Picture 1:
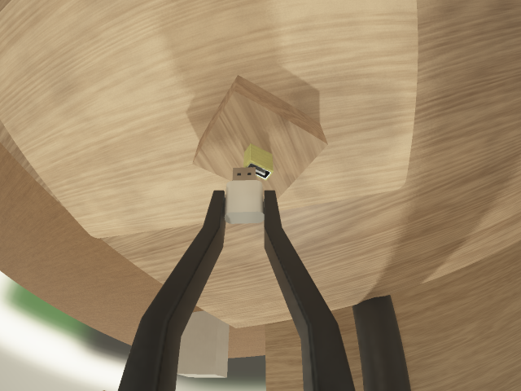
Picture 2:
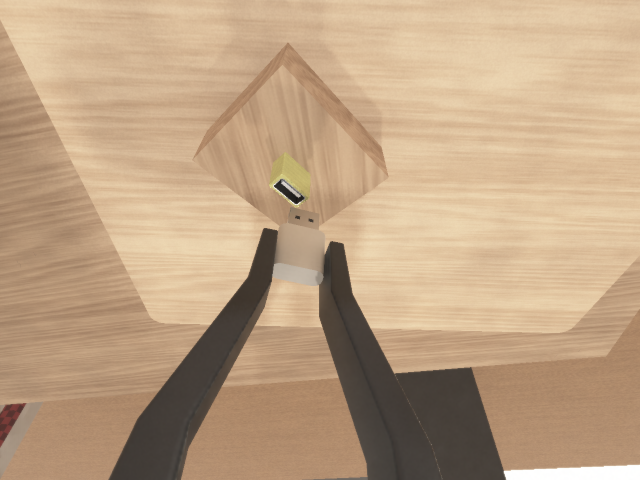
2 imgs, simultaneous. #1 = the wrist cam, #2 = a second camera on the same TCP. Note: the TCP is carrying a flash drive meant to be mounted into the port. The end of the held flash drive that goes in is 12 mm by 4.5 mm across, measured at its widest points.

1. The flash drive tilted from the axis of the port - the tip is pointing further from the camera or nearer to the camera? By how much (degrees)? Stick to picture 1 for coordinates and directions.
nearer, 0.7°
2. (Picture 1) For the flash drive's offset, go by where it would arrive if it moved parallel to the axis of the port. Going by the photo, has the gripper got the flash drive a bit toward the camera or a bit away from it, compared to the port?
A bit toward the camera, 4.7 mm.
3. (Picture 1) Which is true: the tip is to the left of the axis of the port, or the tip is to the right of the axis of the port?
left
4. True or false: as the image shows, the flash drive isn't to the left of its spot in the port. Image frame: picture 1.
False
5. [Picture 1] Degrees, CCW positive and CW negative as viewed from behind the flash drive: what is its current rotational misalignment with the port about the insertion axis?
31.8°
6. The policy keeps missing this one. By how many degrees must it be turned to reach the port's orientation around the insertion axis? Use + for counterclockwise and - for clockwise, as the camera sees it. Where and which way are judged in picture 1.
-31.8°
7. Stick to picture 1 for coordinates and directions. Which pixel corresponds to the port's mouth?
[258, 171]
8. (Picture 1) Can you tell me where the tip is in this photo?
[244, 170]
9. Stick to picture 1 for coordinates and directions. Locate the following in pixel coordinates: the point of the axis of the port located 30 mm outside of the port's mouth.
[258, 210]
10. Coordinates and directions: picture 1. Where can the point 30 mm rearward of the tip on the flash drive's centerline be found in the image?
[244, 213]
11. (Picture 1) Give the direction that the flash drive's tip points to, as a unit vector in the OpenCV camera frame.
[-0.04, -0.70, 0.71]
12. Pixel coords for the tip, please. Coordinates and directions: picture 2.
[304, 214]
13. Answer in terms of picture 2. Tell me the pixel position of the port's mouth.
[289, 192]
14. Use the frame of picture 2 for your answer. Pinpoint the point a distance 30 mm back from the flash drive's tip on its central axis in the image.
[297, 268]
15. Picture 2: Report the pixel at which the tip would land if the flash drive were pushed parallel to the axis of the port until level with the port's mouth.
[304, 205]
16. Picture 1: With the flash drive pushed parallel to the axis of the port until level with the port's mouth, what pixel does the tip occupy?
[244, 164]
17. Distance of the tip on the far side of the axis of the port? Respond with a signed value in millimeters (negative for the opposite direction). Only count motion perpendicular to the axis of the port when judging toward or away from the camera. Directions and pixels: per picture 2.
+6.1
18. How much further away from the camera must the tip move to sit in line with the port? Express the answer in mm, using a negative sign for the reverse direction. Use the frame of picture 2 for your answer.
-6.1
